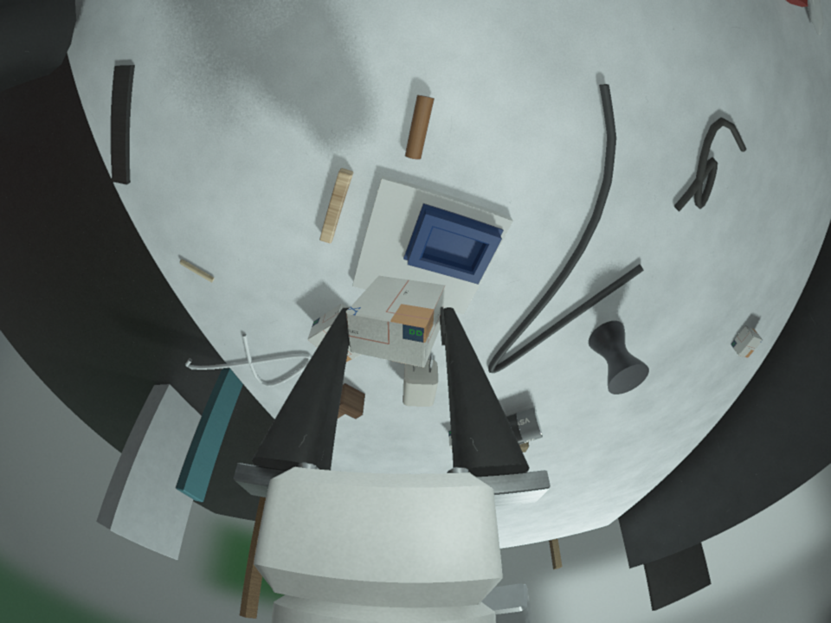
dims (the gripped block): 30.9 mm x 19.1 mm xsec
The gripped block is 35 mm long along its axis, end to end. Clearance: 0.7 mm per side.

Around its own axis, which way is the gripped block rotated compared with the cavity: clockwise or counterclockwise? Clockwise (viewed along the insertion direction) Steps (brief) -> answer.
Across its leading end, its midline runs from (381, 293) to (442, 303)
Matched to the cavity, that would run from (382, 285) to (440, 311)
So it's rolled about 18° counterclockwise
Final answer: Counterclockwise
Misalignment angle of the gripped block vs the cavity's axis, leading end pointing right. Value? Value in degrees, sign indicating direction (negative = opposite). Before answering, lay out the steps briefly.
Leading end at (411, 298)
30 mm back along its center line: (389, 334)
If it were straight, that would be at (410, 345)
The difference has a component of 19.6 px left
At about 2.56 px/mm, that's 19.6 / 2.56 = 7.7 mm
Its rear end leans asin(7.7 / 30) = 15° that way, so its leading end points right
Final answer: 15
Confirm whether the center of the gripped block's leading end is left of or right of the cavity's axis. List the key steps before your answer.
Leading end at (411, 298), cavity at (454, 251)
Gap along the axis ≈ 43.7 mm
Pushed straight in, it lands at (412, 250)
Its miss has a component of 42.0 px left
Scale that way ≈ 1.77 px/mm
Offset = 42.0 / 1.77 = 23.7 mm
Final answer: Left
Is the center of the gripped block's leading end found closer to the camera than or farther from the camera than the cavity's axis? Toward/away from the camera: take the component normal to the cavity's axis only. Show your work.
Leading end at (411, 298), cavity at (454, 251)
Gap along the axis ≈ 43.7 mm
Pushed straight in, it lands at (412, 250)
Its miss has a component of 4.6 px closer to the camera
Scale that way ≈ 1.52 px/mm
Offset = 4.6 / 1.52 = 3.0 mm
Final answer: Closer
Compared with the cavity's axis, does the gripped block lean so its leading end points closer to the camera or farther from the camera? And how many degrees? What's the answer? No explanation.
12° farther
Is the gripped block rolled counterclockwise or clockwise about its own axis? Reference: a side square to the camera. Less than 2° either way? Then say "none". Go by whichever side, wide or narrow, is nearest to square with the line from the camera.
Counterclockwise
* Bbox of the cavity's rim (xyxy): [421, 228, 487, 273]
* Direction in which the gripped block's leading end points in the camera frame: [0.27, -0.49, 0.83]
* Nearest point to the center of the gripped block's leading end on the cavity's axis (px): (463, 299)
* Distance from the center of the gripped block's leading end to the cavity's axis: 24.0 mm
